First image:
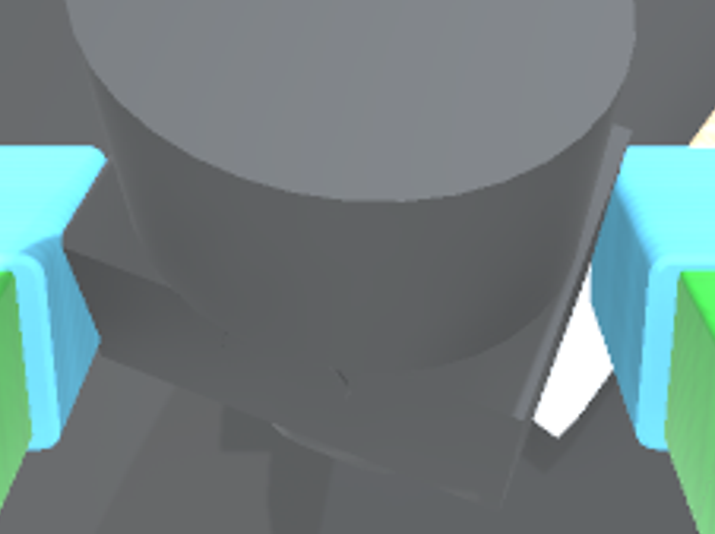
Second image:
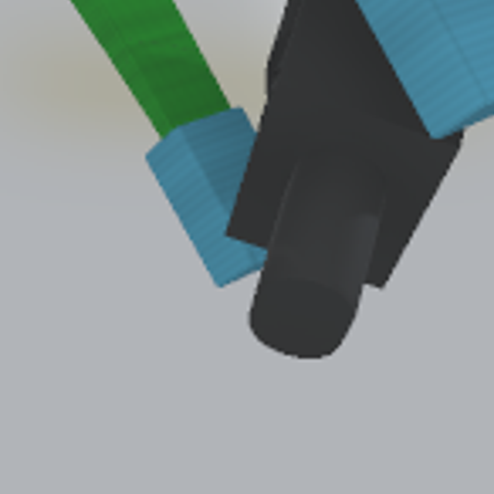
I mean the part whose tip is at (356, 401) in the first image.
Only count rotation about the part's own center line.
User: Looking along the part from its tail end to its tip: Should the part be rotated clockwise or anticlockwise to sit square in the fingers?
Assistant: anticlockwise

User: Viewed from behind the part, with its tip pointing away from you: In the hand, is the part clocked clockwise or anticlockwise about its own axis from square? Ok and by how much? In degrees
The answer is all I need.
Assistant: clockwise, 22 degrees

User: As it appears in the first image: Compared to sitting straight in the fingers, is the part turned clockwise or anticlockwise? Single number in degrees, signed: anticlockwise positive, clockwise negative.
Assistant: -22

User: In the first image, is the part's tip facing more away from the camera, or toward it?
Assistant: away

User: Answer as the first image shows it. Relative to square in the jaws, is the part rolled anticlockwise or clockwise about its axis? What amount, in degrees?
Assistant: clockwise, 22 degrees
